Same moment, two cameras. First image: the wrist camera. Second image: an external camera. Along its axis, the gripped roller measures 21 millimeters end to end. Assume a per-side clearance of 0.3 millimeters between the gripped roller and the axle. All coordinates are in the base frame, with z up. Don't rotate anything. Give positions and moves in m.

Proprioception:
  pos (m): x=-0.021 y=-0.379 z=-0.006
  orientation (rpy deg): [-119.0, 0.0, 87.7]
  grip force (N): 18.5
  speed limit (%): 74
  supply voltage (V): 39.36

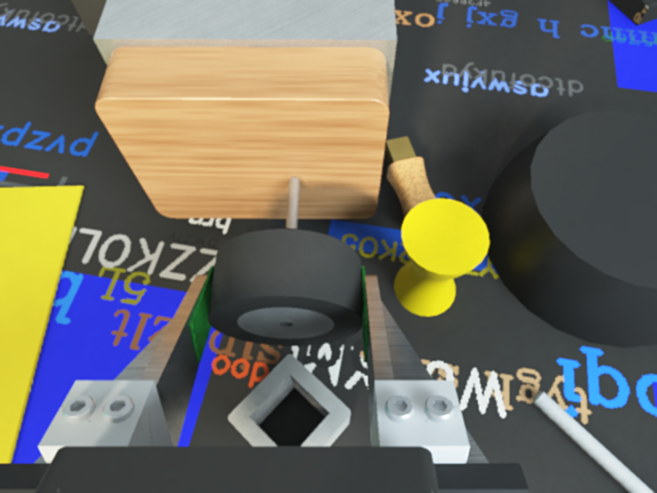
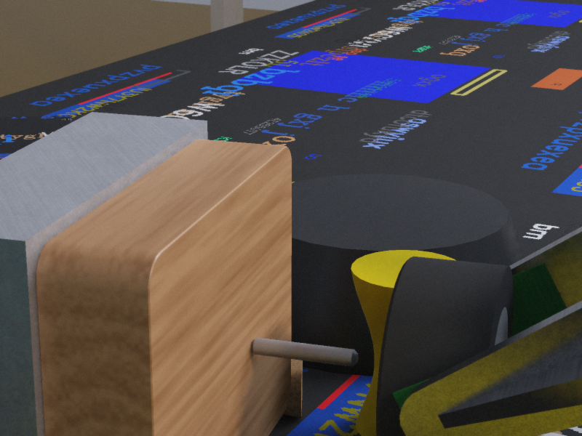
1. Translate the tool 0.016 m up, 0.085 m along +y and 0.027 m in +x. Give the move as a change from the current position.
x=0.027 y=0.085 z=0.016
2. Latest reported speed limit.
74%
